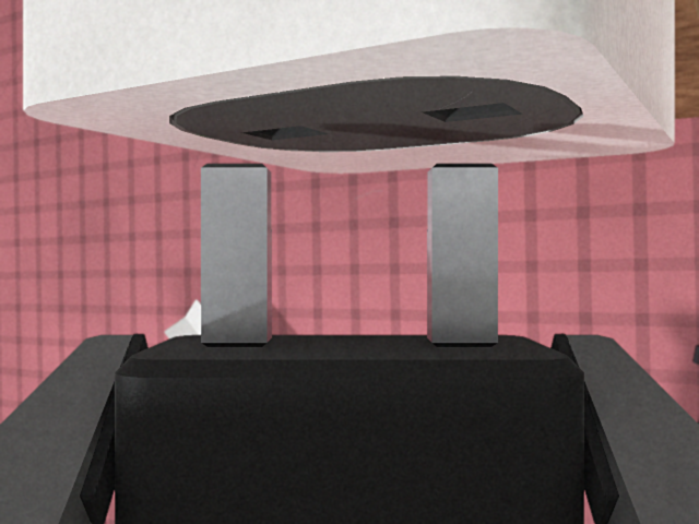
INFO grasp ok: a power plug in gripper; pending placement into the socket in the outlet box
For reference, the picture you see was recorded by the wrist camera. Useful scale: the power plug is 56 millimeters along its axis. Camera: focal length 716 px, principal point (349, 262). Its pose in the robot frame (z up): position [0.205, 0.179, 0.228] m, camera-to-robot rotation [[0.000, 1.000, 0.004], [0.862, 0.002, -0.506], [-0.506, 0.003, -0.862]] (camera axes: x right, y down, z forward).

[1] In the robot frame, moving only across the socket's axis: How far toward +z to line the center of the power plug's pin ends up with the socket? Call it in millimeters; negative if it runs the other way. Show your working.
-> Move to the right ≈ 2.3 mm, along [0.00, 0.87, -0.49]
Move away from the viewer ≈ 4.2 mm, along [0.00, -0.49, -0.87]
z: 2.3 × -0.49 + 4.2 × -0.87 = -4.8 mm
=> -4.8

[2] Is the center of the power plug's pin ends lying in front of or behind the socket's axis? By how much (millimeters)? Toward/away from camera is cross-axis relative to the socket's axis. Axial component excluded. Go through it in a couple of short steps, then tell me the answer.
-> Tip at (349, 165), socket at (372, 124)
Gap along the axis ≈ 4.8 mm
Pushed straight in, it lands at (349, 115)
Its miss has a component of 8.2 px toward the viewer
Scale that way ≈ 1.92 px/mm
Offset = 8.2 / 1.92 = 4.3 mm
=> 4.3 mm in front

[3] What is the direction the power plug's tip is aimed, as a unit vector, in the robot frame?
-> [-1.00, 0.00, 0.00]

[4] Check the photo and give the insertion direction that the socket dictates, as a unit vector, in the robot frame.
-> [-1.00, 0.00, 0.00]

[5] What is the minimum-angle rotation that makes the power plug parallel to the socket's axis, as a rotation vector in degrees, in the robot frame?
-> [0, 0, 0]

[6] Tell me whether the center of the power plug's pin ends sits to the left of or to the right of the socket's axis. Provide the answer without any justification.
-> left

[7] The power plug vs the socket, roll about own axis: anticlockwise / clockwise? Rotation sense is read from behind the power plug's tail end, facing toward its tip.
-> clockwise

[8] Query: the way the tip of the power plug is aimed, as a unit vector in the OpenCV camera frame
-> [0.00, -1.00, 0.00]

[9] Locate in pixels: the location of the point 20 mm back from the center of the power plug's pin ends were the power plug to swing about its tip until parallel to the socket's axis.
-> (349, 368)

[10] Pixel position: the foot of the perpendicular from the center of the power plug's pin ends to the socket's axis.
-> (372, 170)

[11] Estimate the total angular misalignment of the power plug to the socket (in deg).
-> 0
